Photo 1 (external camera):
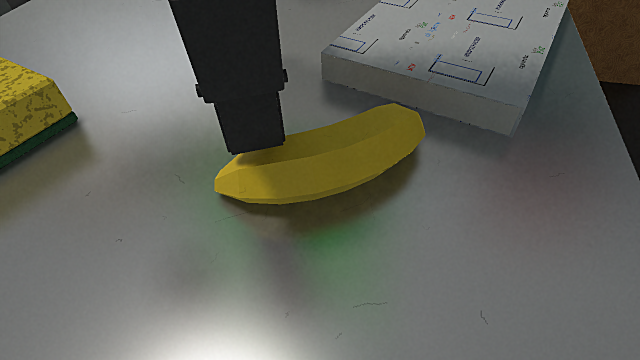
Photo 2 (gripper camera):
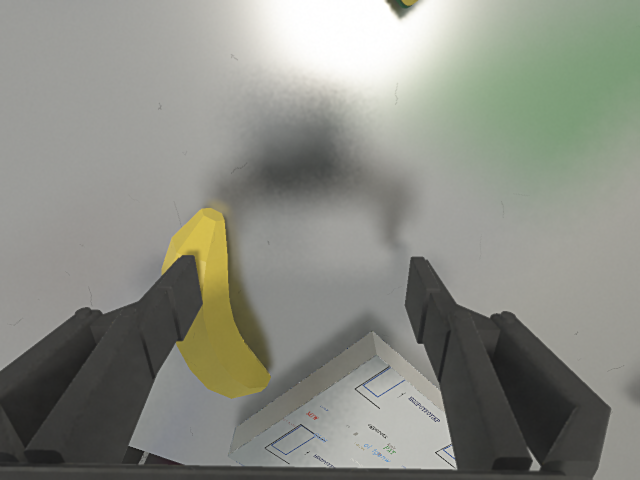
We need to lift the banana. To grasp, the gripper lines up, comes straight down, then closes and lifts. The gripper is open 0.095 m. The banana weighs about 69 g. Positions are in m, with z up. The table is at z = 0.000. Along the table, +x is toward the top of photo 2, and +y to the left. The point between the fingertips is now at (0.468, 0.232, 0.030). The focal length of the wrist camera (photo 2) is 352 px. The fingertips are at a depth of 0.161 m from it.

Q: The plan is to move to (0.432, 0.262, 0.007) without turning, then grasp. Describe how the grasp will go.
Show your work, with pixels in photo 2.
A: Open fingertips: (169, 311) and (338, 313)
Their height above the table: 0.007 m
Way in: clear.
The fingers overlap it by 0.023 m from their tips.
Width at the pads: 0.036 m
Once gripped, the pads press on it head-on.
Weight: about 69 g
Center of mass: (210, 321), 0.004 m horizontally from the middle of where it's gripped
The pads can hold that.
Answer: It's held firmly, and lifts cleanly.
